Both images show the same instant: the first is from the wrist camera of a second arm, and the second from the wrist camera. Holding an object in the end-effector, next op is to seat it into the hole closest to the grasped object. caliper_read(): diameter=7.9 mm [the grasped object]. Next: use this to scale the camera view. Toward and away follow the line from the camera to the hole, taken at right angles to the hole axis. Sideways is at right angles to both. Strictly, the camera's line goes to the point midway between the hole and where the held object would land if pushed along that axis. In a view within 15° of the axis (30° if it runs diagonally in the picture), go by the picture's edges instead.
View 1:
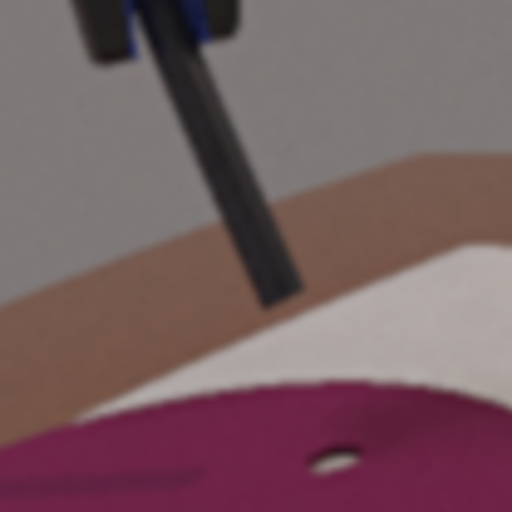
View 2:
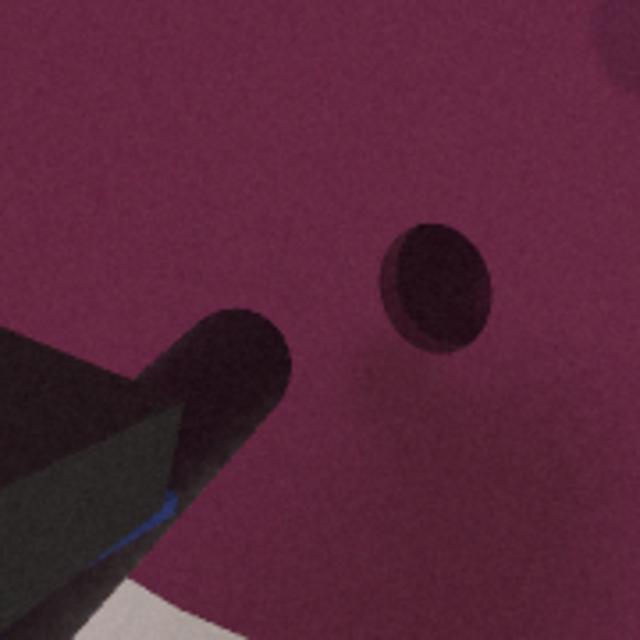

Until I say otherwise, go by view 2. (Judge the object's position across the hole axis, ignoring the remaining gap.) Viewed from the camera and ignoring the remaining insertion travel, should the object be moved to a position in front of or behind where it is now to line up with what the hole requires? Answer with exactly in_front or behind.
behind
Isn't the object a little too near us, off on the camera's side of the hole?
Yes
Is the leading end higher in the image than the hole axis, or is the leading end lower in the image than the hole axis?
higher
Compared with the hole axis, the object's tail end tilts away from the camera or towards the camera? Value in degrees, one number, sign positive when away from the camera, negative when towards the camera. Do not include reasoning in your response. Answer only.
-21
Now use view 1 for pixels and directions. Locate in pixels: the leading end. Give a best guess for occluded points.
[285, 300]
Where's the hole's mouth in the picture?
[333, 456]
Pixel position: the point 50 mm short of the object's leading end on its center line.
[165, 25]
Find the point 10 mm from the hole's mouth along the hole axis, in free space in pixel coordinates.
[322, 401]
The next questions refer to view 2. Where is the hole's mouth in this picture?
[435, 288]
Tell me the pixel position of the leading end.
[233, 368]
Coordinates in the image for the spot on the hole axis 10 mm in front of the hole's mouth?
[367, 326]
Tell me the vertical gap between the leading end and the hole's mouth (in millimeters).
28.2 mm
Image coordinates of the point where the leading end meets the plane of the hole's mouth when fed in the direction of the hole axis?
[443, 254]
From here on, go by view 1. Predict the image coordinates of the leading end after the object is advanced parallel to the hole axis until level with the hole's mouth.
[318, 461]
